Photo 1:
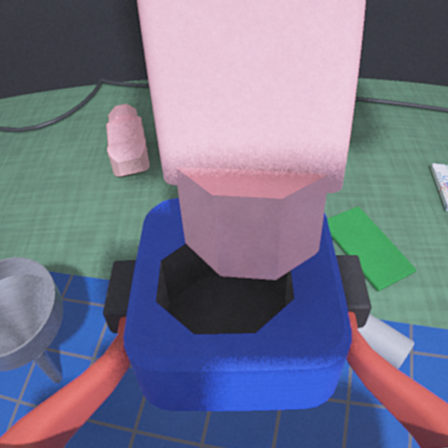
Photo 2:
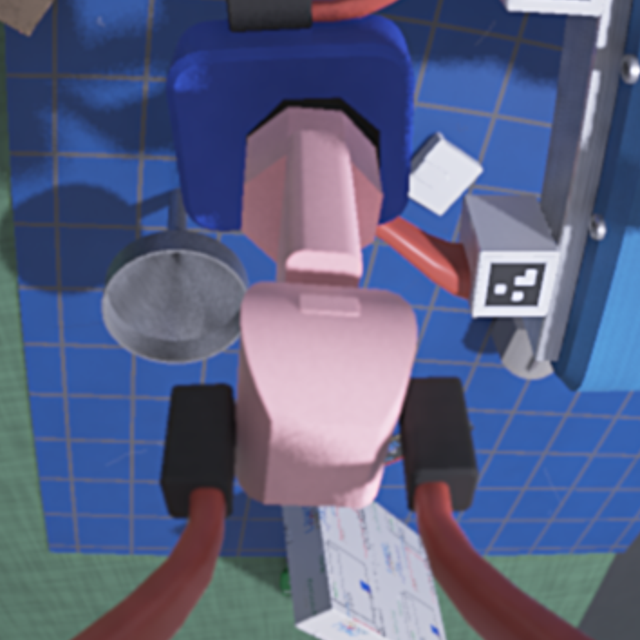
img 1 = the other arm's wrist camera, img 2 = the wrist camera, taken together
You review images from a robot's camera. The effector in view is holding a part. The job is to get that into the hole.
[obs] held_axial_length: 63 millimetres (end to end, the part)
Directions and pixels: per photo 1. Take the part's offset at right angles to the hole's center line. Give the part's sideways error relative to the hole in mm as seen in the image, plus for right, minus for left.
+5 mm
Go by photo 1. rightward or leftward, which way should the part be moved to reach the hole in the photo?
leftward
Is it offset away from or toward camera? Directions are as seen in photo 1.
Away
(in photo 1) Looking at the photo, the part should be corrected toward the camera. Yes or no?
Yes
